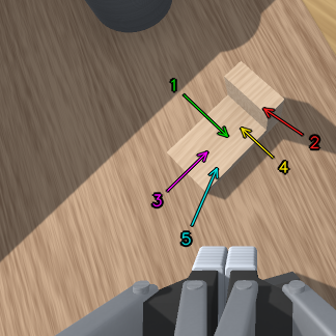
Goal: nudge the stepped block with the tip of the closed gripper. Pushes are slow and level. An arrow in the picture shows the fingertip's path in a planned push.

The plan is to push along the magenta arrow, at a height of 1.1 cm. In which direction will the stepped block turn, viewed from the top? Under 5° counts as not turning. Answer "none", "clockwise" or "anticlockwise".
none
